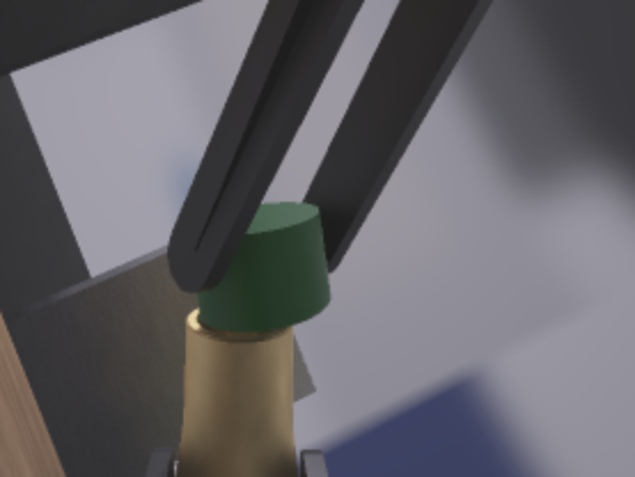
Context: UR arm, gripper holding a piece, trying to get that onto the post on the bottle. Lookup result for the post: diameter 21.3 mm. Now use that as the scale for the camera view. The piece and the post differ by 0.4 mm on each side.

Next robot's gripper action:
Swing the piece's back end 9° right, pivoting on its leading end. Shift the piece 5 mm left and 5 mm away from the camera. Then guide it straight on.
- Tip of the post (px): (240, 318)
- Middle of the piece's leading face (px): (264, 304)
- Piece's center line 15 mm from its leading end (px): (254, 225)
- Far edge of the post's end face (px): (241, 300)
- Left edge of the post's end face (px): (188, 317)
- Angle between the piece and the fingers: 36°
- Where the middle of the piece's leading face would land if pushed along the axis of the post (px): (264, 328)
